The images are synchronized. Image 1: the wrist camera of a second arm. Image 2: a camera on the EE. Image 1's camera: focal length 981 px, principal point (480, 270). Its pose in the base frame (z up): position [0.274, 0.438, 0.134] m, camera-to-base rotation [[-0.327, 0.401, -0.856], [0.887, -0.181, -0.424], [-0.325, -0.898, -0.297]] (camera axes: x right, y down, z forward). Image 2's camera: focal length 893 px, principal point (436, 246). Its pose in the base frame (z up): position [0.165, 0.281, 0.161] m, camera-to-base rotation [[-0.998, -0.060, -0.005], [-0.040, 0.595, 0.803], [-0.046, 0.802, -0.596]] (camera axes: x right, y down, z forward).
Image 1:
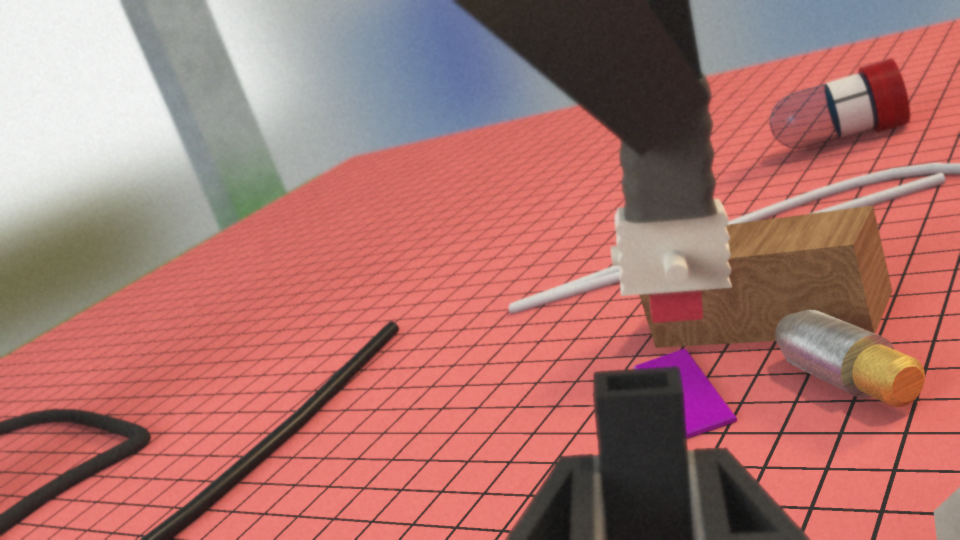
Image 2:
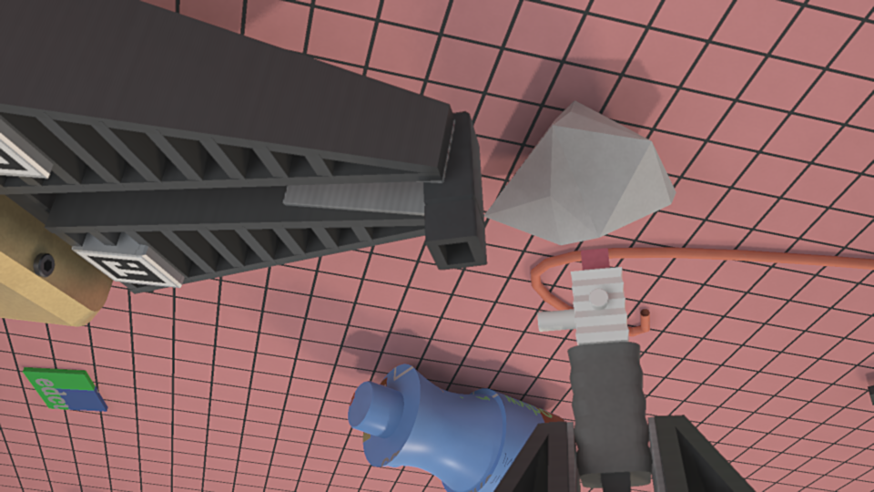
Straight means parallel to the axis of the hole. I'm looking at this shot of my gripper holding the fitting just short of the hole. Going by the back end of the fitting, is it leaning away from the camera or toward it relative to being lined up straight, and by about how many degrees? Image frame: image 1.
Toward the camera, 2°
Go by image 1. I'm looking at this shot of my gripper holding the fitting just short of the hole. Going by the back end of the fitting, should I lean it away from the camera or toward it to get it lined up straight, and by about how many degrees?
Away from the camera, 2°
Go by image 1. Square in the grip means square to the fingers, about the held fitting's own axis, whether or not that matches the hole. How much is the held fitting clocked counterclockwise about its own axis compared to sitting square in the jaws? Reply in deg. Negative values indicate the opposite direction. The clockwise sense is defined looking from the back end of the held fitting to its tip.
0
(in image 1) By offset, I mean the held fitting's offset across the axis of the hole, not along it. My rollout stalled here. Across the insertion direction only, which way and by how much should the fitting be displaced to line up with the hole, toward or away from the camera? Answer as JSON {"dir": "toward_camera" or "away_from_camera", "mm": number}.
{"dir": "toward_camera", "mm": 22.1}
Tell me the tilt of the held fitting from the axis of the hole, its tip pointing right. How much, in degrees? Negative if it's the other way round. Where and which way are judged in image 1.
0
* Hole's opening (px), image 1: (637, 381)
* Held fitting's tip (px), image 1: (676, 316)
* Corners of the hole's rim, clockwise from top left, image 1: (606, 376), (666, 372), (668, 387), (607, 391)
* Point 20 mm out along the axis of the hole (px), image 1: (625, 238)
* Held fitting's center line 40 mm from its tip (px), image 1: (659, 53)
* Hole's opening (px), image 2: (457, 253)
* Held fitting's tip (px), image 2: (595, 258)
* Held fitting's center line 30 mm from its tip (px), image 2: (612, 438)
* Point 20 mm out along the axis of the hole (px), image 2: (463, 371)
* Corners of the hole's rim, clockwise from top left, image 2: (438, 245), (467, 241), (475, 261), (447, 265)
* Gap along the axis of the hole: 0.6 mm
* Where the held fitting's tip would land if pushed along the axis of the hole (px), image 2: (594, 254)
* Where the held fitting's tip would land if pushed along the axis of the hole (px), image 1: (676, 319)
